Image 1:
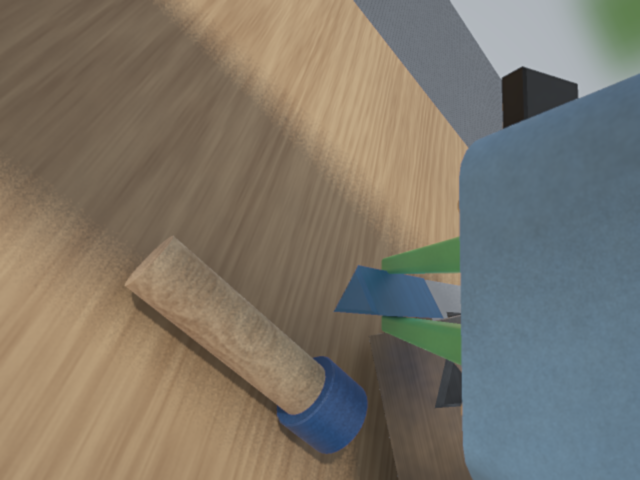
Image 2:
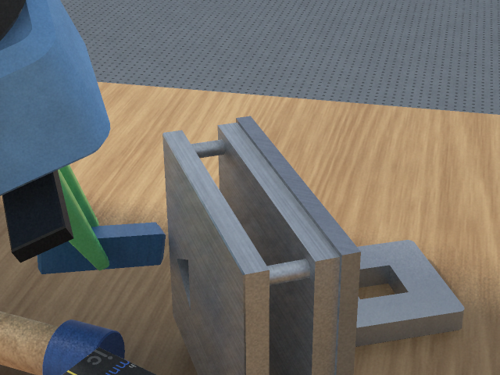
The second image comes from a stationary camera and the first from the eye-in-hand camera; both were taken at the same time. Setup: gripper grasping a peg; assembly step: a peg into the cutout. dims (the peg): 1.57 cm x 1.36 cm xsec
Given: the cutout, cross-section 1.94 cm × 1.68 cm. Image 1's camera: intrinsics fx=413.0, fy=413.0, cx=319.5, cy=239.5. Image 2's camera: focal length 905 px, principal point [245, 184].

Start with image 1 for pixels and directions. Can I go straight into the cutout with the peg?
Not yet. Swing the peg's tail end 3° toward the bottom of the picture and 5° away from the viewer, pivoting on its leading end. Roll it 16° anticlockwise, as seen from its tail end. Shift the peg 29.4 mm toward the bottom of the picture and 3.1 mm toward the viewer. Then guide it straight in.
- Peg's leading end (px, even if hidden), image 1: [424, 303]
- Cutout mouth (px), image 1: [455, 388]
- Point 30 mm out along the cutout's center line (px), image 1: [406, 406]
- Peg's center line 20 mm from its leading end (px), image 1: [396, 301]
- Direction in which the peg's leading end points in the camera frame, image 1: [0.64, 0.16, 0.75]
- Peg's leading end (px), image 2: [162, 240]
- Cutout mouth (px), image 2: [185, 276]
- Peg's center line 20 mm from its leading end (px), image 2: [105, 244]
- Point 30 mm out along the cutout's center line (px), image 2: [92, 293]
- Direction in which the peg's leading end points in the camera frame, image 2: [0.96, -0.06, 0.26]
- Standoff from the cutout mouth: 0.6 mm
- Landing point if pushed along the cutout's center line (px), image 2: [164, 239]
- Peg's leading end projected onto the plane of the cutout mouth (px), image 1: [425, 303]
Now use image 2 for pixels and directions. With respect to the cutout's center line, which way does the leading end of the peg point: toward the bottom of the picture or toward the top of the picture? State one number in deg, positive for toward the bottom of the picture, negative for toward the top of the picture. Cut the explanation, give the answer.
+6
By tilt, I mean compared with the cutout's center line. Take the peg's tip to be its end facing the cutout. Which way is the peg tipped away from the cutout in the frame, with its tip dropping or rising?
dropping
